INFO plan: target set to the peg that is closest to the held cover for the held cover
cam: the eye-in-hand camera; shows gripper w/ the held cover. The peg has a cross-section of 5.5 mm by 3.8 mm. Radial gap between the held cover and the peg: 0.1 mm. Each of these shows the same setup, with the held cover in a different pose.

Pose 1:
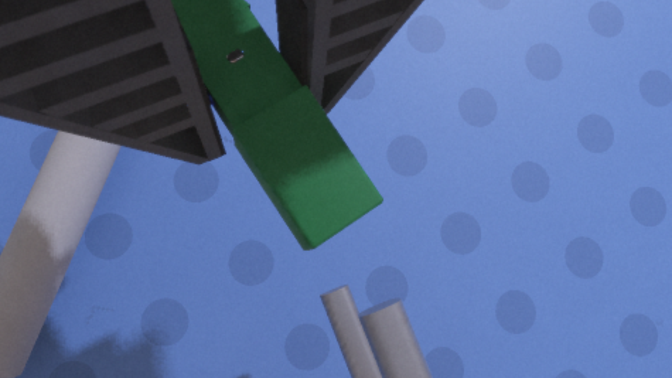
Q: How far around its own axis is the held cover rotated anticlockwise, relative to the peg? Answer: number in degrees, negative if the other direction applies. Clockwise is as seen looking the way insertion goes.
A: 0

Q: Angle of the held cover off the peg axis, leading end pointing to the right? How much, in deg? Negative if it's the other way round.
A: +12

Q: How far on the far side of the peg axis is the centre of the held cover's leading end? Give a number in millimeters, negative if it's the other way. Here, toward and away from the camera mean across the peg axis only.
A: -3.0

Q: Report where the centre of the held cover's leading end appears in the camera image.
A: (343, 227)

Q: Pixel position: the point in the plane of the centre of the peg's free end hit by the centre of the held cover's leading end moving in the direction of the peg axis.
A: (376, 313)

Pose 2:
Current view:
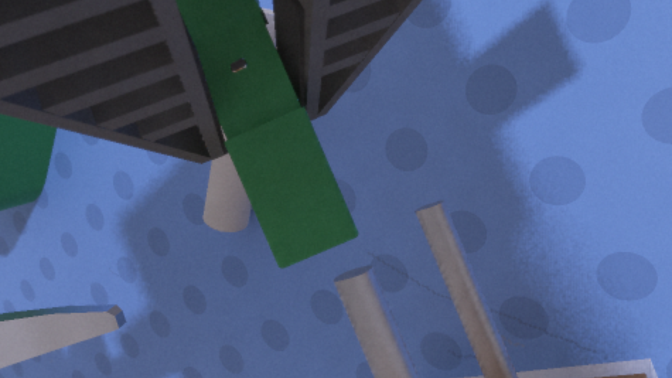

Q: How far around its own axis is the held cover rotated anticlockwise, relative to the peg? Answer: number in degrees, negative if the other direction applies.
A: +31

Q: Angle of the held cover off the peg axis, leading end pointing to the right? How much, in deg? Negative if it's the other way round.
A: 0

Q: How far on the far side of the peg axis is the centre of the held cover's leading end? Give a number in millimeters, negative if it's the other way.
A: -3.5

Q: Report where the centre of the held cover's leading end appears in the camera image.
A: (319, 247)

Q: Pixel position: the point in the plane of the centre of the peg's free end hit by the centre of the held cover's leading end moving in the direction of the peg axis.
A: (336, 287)

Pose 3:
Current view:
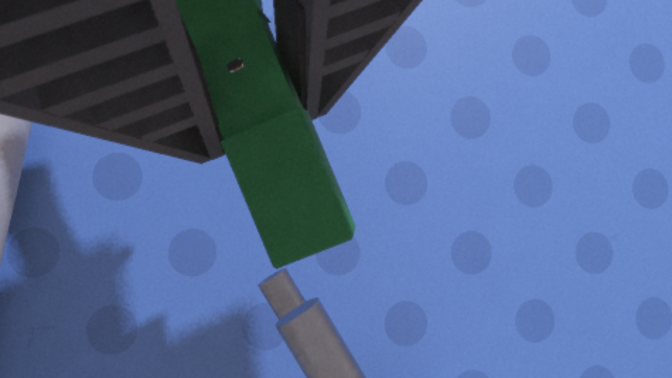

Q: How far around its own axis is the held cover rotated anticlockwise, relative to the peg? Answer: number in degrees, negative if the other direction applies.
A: -18

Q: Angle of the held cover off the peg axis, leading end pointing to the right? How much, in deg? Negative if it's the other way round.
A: -8

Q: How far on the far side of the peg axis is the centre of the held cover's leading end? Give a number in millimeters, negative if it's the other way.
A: +4.2

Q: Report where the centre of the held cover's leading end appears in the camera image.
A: (317, 247)

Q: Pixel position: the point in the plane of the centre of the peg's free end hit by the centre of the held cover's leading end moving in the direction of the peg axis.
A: (335, 277)

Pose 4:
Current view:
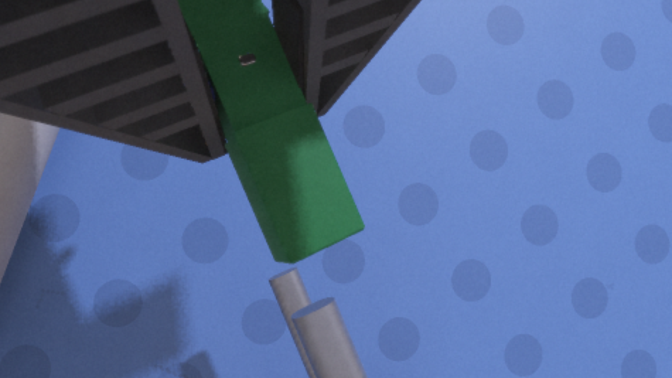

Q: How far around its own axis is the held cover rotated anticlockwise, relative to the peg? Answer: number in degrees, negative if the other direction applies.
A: +8

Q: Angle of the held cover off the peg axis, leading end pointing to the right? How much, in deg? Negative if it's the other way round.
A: +1

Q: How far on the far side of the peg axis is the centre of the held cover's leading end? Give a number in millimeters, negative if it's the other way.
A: +0.5

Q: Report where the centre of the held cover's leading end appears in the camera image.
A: (319, 246)

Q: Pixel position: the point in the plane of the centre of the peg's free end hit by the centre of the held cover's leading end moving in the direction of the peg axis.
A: (339, 294)

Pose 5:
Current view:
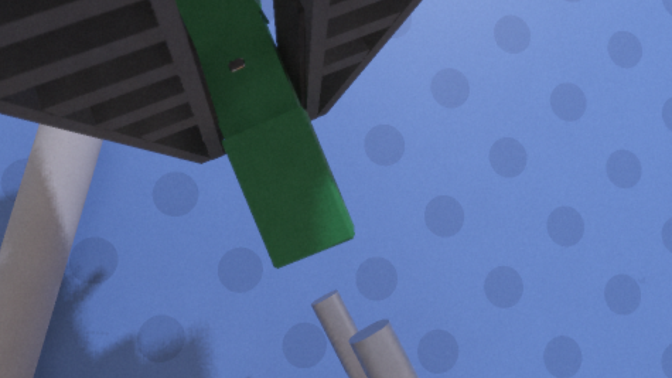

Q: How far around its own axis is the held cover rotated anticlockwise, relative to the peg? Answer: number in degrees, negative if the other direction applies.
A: -15

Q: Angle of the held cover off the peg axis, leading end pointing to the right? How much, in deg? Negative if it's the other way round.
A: -5

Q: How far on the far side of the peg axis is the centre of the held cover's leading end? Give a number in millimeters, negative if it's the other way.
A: -1.5

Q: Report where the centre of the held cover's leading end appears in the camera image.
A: (317, 248)

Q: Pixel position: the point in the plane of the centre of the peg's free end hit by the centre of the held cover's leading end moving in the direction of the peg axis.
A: (363, 337)

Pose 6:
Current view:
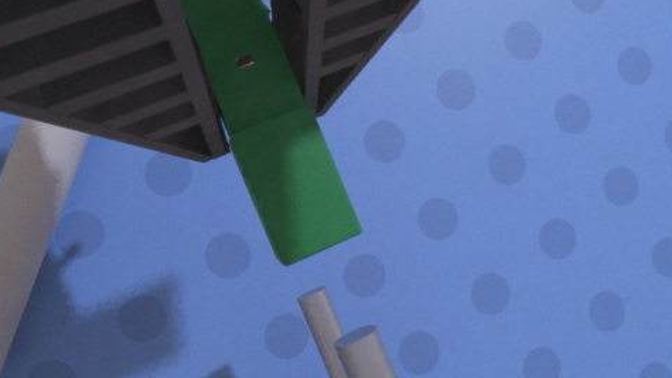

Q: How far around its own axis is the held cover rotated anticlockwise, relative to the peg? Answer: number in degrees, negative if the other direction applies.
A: 0

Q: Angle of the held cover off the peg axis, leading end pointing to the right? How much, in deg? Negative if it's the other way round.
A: 0

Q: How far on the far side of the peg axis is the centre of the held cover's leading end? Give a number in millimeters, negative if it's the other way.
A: 0.0

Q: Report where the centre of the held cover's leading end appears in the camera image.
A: (318, 247)

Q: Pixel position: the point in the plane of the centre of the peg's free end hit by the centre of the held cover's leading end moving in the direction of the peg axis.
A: (355, 335)

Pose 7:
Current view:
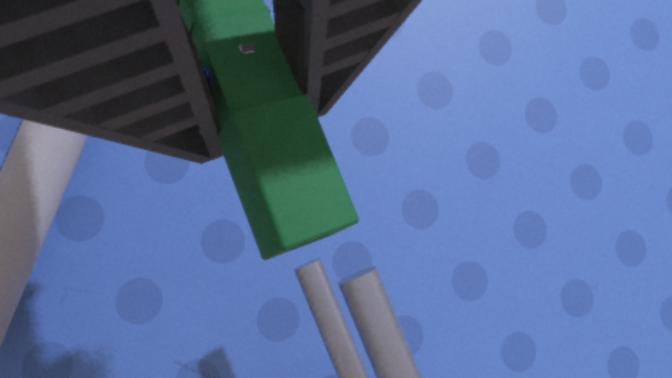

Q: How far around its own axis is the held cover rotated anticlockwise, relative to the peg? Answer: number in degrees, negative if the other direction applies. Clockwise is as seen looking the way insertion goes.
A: +12

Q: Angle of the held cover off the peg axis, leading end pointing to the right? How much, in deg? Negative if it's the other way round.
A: -1

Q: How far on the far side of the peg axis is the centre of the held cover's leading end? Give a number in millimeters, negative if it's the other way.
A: -9.5

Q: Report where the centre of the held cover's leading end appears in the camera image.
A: (310, 242)

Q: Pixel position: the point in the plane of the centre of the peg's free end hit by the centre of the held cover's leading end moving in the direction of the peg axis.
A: (334, 301)

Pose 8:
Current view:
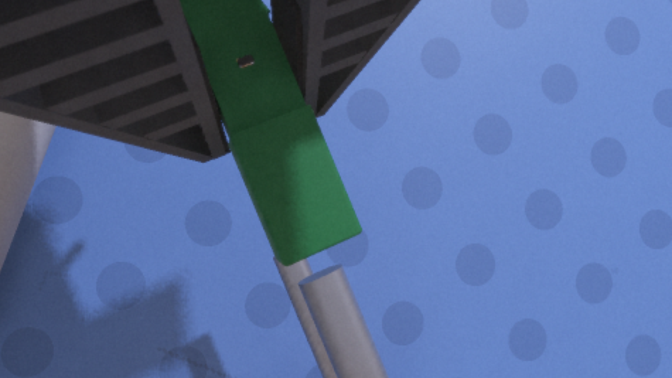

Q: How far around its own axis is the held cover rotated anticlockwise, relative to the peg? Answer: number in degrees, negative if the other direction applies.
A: +1

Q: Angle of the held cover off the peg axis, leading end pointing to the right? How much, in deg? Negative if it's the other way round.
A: 0

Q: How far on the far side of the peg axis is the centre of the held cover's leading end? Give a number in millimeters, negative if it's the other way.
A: +1.4

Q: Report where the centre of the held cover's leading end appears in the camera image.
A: (318, 247)

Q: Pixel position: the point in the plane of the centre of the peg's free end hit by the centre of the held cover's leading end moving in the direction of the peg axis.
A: (327, 268)
